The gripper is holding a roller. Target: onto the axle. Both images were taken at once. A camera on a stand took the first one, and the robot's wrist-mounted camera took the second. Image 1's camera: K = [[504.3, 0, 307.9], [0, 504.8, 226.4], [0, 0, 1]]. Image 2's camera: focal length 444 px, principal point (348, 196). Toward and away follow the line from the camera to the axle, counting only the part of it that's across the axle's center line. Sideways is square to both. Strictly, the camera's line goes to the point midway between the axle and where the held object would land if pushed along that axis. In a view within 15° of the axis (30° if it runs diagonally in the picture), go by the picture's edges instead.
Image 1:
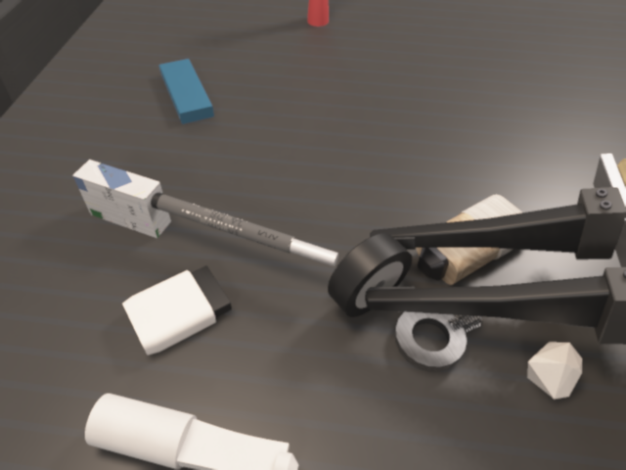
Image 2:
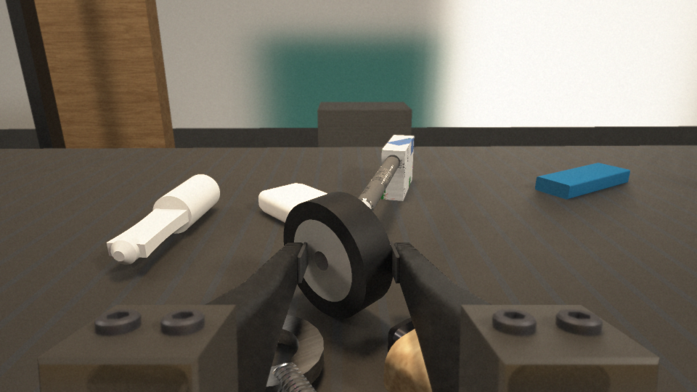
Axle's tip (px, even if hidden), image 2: (350, 228)
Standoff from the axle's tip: 12.7 mm

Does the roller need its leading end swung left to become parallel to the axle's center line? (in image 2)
Yes

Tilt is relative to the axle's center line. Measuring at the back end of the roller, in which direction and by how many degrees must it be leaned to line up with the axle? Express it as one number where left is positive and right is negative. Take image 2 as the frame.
-25.7°
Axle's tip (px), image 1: (336, 259)
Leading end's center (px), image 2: (350, 247)
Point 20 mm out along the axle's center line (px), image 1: (372, 271)
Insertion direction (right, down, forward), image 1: [-0.92, -0.29, 0.25]
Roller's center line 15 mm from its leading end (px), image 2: (321, 260)
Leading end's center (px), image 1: (360, 265)

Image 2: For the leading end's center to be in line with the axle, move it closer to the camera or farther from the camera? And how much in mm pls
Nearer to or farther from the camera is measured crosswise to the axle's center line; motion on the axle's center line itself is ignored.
Closer, 0.6 mm
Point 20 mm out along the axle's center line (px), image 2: (337, 248)
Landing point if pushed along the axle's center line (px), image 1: (337, 258)

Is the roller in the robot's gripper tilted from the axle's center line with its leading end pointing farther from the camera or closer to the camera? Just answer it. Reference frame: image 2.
Closer

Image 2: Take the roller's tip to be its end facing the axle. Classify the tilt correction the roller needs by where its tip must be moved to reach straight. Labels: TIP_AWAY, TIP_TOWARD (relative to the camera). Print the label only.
TIP_AWAY
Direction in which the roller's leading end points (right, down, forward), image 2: [0.71, -0.26, 0.66]
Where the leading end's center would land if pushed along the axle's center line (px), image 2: (357, 234)

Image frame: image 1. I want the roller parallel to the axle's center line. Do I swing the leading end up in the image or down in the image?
Down

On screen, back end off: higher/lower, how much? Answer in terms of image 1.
Lower, 25.3°
